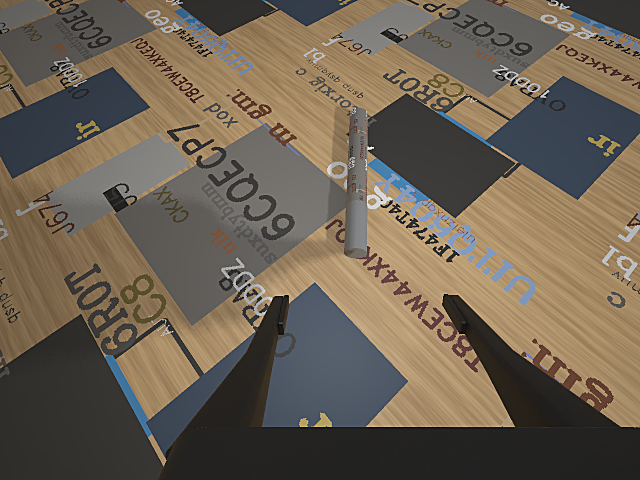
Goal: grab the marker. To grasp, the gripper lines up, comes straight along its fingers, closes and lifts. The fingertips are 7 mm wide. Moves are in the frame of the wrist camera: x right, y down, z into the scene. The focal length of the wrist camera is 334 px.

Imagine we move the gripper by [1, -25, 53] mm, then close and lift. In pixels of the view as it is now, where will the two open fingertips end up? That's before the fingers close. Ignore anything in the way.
[297, 248] and [414, 247]

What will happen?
The fingers miss it, and close on air.

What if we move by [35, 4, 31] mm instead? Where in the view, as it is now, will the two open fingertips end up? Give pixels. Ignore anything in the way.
[351, 298] and [482, 297]

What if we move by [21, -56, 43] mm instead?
[327, 201] and [450, 200]

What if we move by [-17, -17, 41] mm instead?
[269, 261] and [392, 260]

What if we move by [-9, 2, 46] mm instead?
[281, 290] and [402, 290]

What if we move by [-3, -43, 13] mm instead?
[285, 219] and [428, 217]

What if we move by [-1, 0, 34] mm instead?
[292, 290] and [420, 289]
